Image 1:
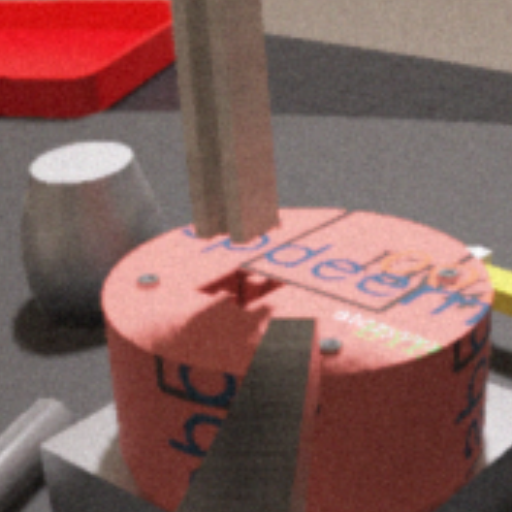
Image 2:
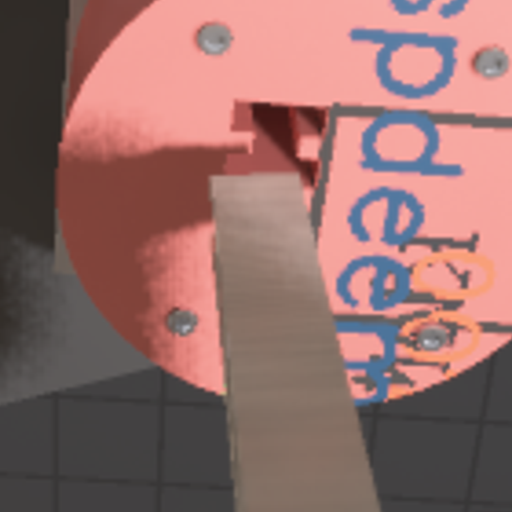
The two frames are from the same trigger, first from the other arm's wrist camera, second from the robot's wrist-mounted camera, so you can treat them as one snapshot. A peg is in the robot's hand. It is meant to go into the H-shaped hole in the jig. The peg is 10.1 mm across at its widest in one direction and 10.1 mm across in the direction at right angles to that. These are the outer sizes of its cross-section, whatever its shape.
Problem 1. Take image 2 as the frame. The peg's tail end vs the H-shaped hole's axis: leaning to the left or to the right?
Right

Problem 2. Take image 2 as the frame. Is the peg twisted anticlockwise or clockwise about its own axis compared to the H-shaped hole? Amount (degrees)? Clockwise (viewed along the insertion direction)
Anticlockwise, 6°

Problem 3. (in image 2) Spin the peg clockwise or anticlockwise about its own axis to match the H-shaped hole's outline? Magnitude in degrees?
Clockwise, 6°

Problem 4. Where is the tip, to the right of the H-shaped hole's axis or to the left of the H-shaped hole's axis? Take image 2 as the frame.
Left

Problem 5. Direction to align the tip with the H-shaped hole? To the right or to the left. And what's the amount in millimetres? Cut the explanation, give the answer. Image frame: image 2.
Right, 3 mm

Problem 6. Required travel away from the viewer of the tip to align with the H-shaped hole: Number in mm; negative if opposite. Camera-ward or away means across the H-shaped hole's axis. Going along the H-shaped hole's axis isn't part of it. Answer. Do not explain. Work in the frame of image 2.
-2

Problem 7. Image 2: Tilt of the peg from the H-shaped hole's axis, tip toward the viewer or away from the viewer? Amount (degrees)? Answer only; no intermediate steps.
Away, 5°

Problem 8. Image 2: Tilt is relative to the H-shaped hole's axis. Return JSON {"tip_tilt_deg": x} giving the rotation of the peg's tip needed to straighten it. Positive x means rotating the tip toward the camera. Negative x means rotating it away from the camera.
{"tip_tilt_deg": 5}

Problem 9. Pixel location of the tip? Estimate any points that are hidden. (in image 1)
(238, 233)

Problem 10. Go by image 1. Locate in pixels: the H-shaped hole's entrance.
(240, 286)

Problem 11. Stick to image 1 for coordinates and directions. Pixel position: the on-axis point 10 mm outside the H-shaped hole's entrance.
(238, 232)

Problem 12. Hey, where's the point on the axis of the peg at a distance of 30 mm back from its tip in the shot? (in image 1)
(220, 54)

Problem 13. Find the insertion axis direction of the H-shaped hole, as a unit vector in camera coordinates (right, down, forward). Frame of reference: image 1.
[-0.02, 0.87, 0.49]

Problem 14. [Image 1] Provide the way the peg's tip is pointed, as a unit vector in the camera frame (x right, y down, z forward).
[0.04, 0.90, 0.43]

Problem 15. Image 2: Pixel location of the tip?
(254, 212)

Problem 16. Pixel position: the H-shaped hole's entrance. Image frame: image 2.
(275, 146)

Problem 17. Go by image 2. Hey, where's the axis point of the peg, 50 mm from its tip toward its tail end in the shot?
(298, 480)

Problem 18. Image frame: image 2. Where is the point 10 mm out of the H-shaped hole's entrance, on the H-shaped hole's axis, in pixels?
(281, 188)

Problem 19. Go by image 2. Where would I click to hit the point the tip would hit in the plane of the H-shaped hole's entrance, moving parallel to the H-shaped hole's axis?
(249, 163)

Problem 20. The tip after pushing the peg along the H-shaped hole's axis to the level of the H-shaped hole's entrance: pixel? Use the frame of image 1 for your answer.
(240, 296)

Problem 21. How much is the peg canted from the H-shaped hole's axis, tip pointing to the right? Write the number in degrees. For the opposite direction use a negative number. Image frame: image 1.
3

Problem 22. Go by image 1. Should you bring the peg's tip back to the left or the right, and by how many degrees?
The left, 3°
